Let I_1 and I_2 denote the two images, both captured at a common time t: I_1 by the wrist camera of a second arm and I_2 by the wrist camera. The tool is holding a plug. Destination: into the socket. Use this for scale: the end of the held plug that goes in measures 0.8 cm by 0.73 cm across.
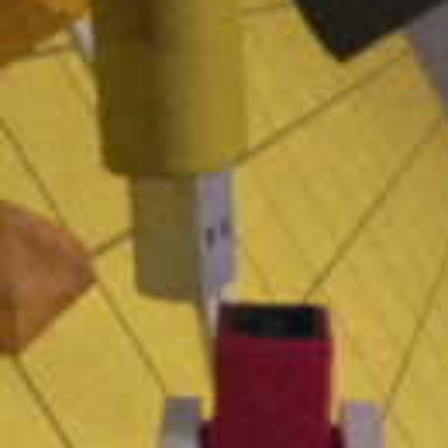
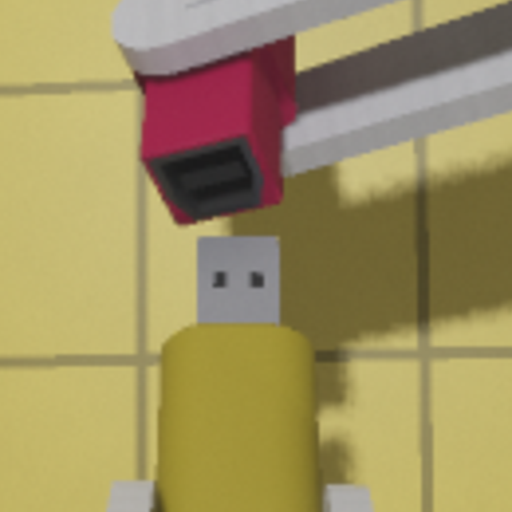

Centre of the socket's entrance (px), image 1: (273, 321)

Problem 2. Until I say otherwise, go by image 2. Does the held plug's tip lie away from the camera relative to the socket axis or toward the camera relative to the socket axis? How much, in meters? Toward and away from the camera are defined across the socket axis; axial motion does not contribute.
0.0079 m away
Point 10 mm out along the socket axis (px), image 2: (209, 256)
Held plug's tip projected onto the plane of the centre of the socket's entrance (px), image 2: (237, 238)

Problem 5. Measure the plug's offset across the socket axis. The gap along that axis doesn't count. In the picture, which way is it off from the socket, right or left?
right

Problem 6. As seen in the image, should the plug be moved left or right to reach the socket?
Left
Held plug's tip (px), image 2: (237, 258)
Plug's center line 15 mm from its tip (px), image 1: (174, 128)

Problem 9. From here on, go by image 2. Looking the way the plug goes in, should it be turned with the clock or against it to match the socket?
Against it

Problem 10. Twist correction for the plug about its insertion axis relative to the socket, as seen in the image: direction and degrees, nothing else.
counterclockwise 20.4°
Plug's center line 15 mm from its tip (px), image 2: (237, 380)
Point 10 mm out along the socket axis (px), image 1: (277, 217)

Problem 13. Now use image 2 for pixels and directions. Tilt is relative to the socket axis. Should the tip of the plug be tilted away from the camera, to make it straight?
Yes

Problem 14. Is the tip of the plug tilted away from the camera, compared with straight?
No
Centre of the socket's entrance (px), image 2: (212, 181)
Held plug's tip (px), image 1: (184, 289)
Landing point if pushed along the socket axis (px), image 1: (184, 318)
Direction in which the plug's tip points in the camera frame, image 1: [0.03, 0.94, 0.34]

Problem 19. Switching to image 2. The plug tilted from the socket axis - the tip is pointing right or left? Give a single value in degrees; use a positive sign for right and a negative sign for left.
-1.1
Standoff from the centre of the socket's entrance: 0.0028 m
